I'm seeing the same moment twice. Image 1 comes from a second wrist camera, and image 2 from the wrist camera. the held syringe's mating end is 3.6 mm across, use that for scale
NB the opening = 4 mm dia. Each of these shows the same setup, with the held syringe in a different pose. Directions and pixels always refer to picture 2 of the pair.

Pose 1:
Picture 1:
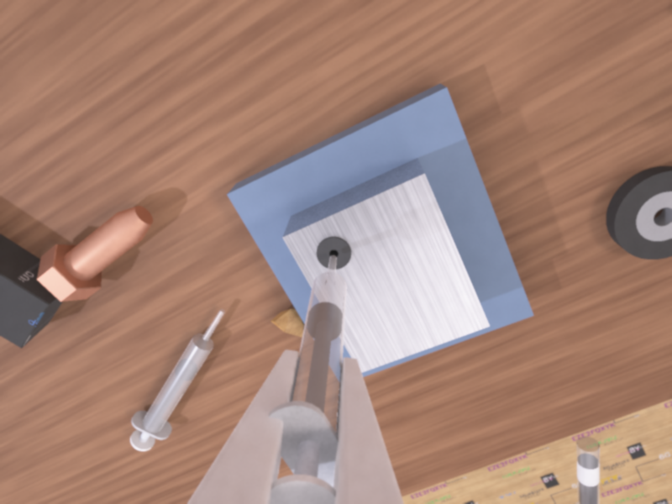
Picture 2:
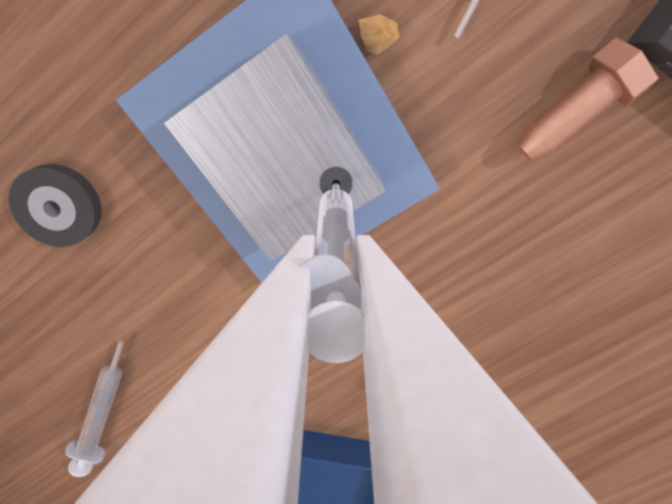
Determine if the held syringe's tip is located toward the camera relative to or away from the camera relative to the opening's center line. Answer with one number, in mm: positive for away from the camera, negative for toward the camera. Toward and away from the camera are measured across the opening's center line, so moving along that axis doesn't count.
0.0

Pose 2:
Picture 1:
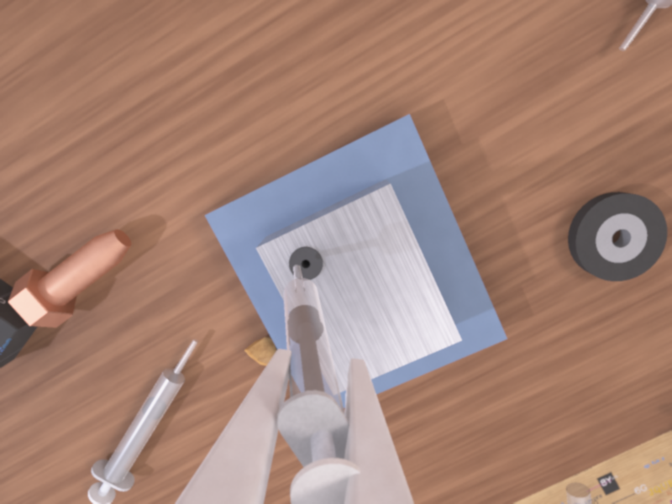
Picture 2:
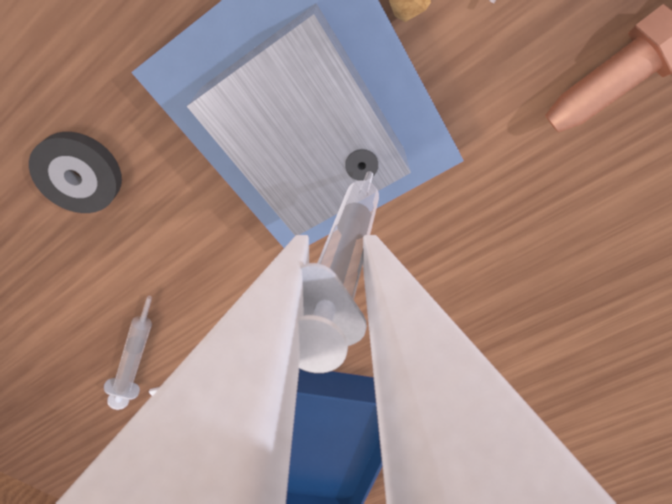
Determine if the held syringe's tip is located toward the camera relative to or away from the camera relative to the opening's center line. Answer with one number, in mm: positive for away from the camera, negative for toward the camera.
0.4

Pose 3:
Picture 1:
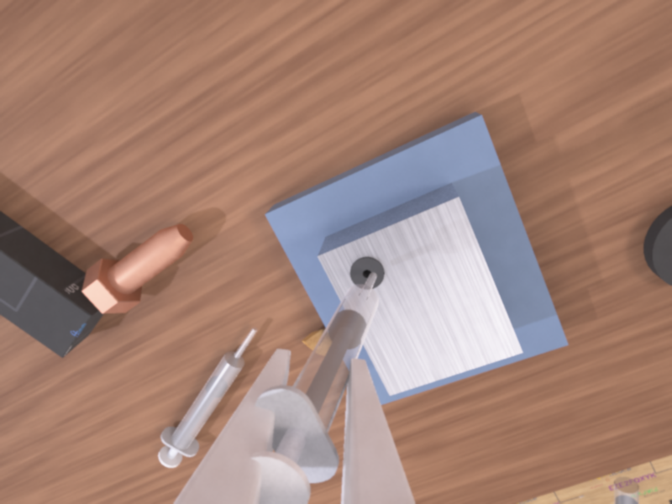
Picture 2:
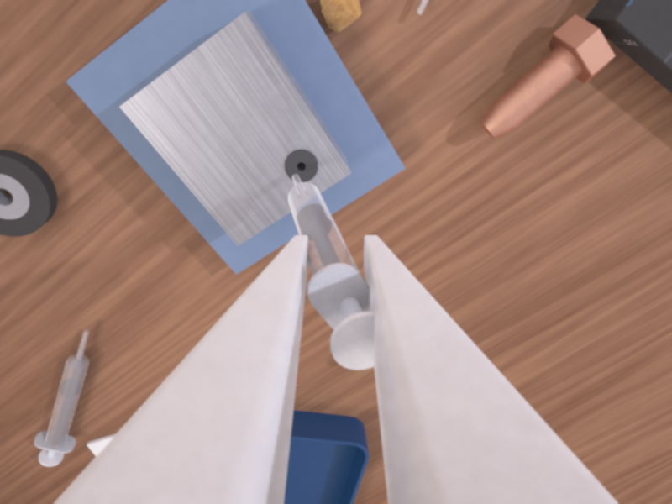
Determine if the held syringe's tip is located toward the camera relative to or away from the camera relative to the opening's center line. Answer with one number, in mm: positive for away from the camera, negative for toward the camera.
2.6

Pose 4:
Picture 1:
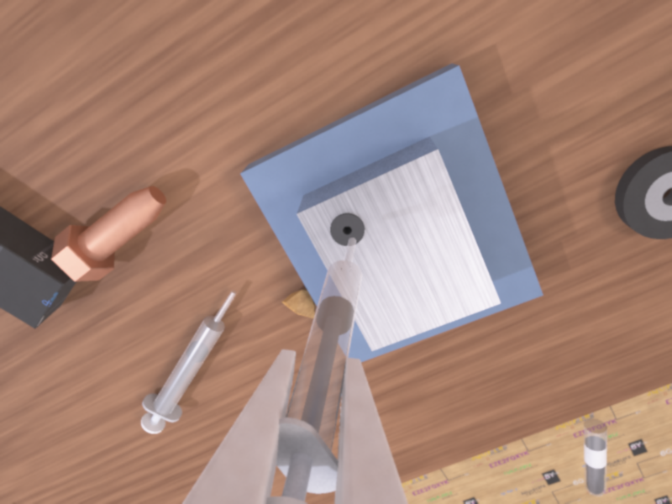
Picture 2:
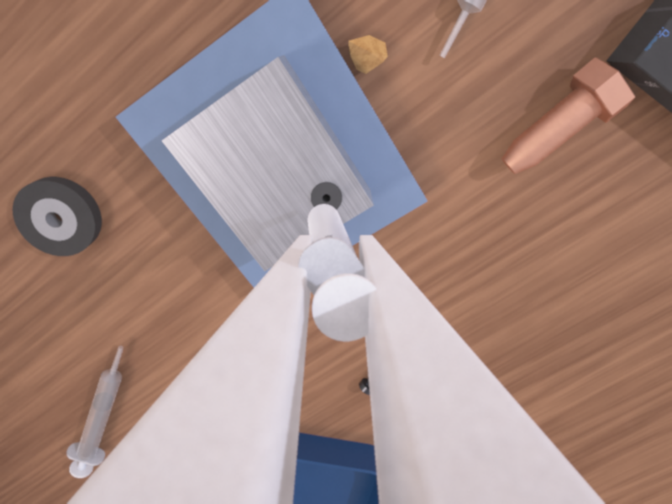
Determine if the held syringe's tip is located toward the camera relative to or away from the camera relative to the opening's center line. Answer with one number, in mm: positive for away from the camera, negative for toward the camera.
1.0

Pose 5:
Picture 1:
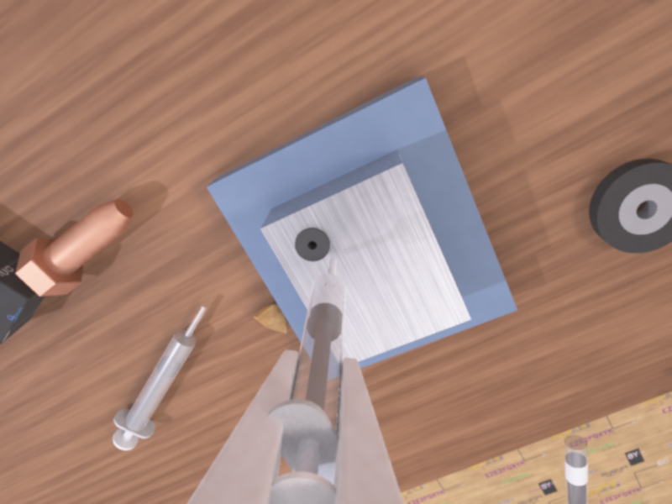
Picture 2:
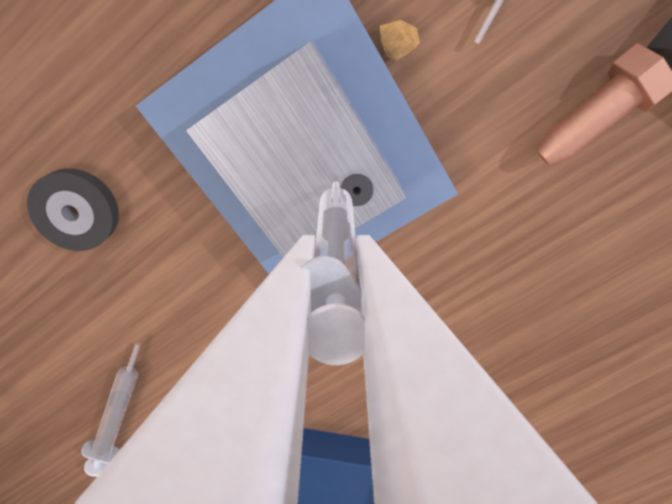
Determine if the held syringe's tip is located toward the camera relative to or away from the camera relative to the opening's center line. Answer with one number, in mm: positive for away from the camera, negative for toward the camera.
-4.7
